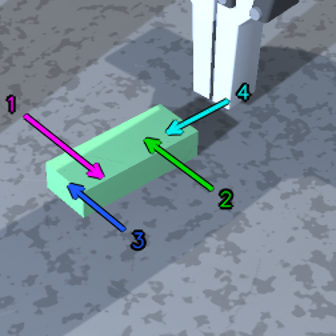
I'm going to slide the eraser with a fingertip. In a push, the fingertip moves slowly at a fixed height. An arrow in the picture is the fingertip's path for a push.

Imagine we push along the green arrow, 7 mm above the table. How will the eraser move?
It slides, and turns counterclockwise by about 40° (seen from above).
